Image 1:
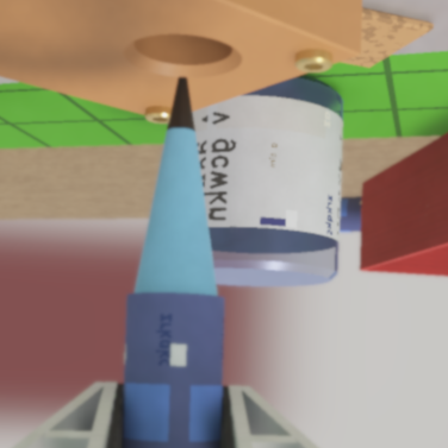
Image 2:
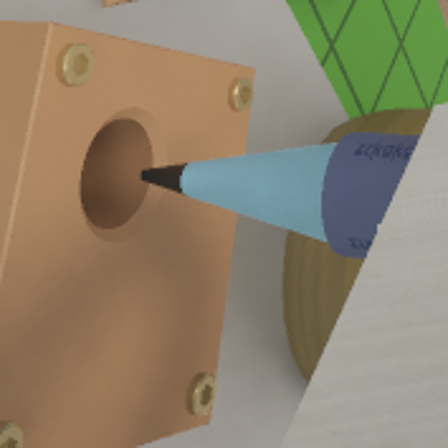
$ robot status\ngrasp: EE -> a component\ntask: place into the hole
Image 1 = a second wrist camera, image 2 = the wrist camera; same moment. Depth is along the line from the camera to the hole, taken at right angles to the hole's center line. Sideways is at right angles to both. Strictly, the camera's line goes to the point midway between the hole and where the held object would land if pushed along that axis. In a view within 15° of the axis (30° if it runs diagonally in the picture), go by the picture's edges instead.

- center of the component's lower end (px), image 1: [182, 78]
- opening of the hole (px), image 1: [183, 57]
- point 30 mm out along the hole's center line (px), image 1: [175, 230]
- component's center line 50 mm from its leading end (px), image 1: [173, 370]
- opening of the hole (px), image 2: [126, 173]
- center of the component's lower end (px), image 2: [143, 174]
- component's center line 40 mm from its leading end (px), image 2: [365, 194]
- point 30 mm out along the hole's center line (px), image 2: [284, 188]
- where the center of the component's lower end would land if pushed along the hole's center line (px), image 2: [125, 173]
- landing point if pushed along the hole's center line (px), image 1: [183, 57]
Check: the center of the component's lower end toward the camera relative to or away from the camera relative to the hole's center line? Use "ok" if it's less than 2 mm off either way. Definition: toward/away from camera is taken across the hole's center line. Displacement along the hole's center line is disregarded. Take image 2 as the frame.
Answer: ok
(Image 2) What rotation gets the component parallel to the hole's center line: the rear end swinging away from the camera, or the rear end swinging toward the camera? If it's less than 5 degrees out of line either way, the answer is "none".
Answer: none
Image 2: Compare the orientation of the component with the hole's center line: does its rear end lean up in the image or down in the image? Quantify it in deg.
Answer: 0 degrees
